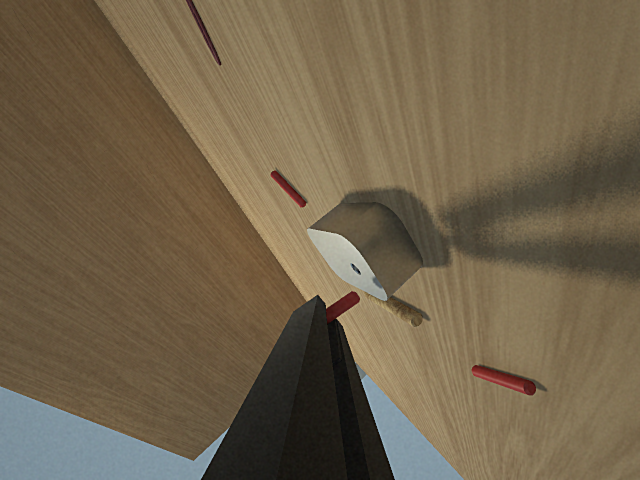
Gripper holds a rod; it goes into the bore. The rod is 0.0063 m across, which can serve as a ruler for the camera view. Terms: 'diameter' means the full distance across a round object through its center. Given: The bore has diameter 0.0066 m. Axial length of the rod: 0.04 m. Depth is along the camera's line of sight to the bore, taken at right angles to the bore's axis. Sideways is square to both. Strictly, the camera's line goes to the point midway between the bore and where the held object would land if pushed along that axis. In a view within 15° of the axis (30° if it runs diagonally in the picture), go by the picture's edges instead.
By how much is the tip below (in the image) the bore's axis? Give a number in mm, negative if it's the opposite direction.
10.0
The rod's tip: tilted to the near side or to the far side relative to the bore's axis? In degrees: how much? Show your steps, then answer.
If it were straight, the rod would be seen about 78° from end-on
It's seen about 79° from end-on
Its rear end leans 79 - 78 = 1° to the far side, so its tip points to the near side
So: near side, 1°
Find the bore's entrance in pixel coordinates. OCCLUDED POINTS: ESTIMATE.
(355, 269)
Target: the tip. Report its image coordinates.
(357, 295)
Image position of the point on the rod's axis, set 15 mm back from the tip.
(331, 312)
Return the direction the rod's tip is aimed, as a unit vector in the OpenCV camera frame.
[0.83, -0.51, 0.20]
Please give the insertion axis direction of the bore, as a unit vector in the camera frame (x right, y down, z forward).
[0.75, -0.61, 0.26]
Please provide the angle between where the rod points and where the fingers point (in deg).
74°
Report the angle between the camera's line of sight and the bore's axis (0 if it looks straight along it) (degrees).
75°
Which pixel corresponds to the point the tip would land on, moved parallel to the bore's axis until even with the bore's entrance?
(370, 283)
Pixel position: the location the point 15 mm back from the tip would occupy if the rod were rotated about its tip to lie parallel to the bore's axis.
(334, 316)
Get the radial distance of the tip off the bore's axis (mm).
10.3 mm
